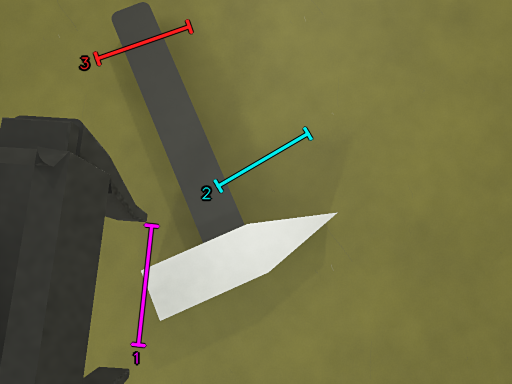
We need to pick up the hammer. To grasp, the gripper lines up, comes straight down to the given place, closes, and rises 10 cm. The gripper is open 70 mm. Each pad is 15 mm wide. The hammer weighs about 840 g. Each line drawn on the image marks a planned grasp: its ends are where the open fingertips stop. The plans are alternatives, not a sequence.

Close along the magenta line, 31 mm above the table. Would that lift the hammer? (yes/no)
no

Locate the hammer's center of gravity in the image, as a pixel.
(224, 248)

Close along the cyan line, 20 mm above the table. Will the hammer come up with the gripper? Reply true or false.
false
